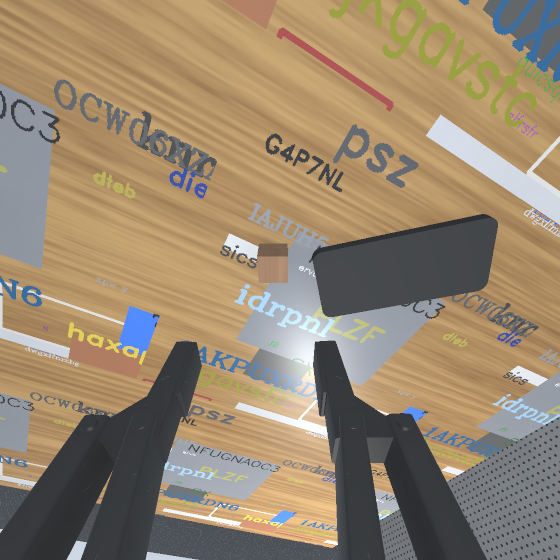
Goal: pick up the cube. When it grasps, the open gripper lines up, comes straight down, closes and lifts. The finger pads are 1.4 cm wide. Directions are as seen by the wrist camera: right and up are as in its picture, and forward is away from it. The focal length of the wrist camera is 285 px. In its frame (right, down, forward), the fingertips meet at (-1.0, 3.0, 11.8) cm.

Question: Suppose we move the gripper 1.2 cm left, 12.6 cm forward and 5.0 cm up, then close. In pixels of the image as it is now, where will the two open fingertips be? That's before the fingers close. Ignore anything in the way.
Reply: (226, 256) and (281, 256)

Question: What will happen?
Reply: A finger hits the cube on the way in.
